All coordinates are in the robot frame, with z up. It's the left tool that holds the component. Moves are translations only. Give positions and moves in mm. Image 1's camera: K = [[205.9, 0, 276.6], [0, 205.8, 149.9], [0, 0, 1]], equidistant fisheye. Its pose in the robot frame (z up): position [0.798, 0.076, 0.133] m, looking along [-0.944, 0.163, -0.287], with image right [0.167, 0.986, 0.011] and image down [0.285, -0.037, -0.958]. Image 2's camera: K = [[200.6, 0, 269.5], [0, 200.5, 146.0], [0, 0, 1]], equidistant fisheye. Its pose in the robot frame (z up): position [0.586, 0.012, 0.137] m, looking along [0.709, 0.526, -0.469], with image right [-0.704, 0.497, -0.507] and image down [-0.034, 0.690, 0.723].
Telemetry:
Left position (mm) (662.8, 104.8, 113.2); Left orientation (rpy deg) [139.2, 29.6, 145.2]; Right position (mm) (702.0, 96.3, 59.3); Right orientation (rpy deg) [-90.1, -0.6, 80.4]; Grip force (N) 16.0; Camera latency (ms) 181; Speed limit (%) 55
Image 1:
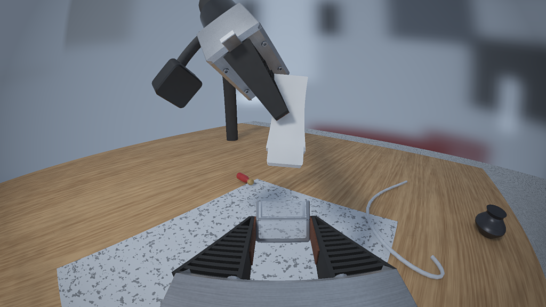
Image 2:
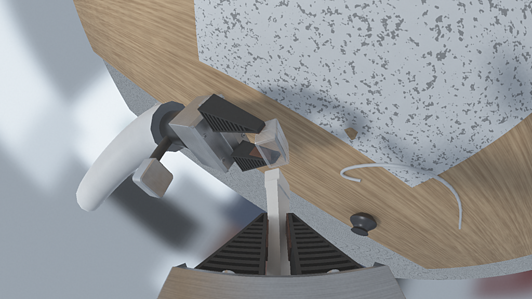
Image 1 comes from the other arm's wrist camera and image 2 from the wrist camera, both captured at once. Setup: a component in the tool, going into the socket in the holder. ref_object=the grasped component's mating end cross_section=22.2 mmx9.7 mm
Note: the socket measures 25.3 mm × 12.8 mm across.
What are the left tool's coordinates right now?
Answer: (662.8, 104.8, 113.2)
